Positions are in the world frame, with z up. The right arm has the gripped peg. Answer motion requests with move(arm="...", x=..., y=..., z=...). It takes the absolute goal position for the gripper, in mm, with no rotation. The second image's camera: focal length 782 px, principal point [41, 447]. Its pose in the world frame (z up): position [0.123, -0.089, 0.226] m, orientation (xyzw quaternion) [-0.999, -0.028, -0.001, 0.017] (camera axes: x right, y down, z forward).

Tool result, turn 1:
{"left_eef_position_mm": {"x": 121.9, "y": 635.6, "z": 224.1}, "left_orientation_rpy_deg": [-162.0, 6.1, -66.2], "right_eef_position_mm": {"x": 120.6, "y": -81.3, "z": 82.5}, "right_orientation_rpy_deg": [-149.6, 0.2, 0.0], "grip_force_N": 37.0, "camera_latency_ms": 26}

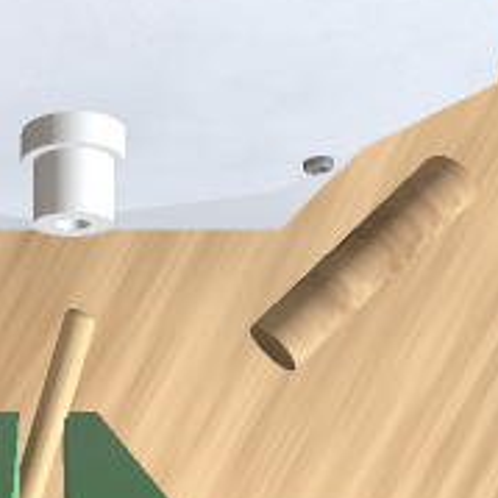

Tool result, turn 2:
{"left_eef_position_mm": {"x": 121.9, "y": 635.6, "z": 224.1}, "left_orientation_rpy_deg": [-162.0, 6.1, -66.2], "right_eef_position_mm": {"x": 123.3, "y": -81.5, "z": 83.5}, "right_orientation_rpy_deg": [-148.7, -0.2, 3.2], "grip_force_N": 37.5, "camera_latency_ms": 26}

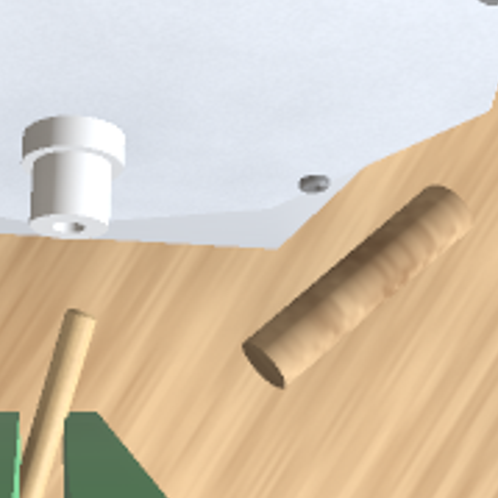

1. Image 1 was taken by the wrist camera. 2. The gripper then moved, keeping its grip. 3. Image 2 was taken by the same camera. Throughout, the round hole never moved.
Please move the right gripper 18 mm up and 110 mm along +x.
move(arm="right", x=233.3, y=-81.5, z=101.5)
